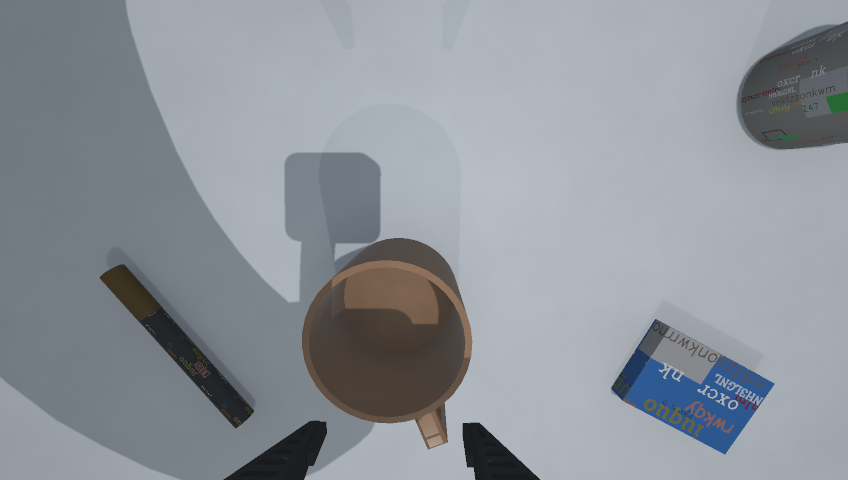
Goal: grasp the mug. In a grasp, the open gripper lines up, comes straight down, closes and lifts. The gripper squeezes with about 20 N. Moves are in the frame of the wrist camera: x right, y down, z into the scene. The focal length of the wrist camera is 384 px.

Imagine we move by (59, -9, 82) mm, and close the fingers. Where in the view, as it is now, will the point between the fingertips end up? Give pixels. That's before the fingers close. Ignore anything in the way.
(515, 336)

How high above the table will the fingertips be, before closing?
71 mm

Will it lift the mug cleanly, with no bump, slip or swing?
No.

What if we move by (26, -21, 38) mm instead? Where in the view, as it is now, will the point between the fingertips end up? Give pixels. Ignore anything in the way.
(463, 333)

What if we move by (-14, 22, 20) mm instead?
(360, 461)

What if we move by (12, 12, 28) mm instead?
(431, 424)

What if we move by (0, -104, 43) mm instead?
(402, 142)
